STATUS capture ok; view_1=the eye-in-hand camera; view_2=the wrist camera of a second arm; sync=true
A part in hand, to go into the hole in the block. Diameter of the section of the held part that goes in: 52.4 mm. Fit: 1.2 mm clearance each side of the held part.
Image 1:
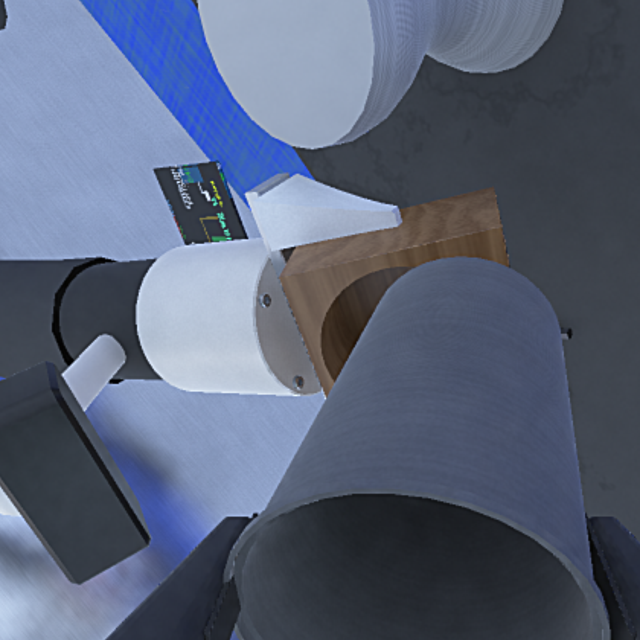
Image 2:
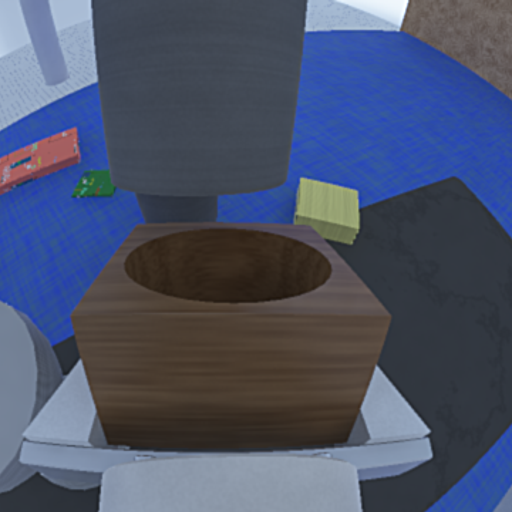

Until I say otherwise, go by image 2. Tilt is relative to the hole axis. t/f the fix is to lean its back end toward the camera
false
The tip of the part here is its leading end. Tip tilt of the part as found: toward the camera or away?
As found, the tip is tilted 7° away from the camera.
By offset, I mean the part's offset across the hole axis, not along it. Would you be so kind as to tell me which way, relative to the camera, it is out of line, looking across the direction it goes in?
Away from the camera
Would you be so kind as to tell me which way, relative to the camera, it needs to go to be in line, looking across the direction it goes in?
Toward the camera
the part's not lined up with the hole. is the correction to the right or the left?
to the right
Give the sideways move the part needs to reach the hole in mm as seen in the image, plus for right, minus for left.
+8.2 mm
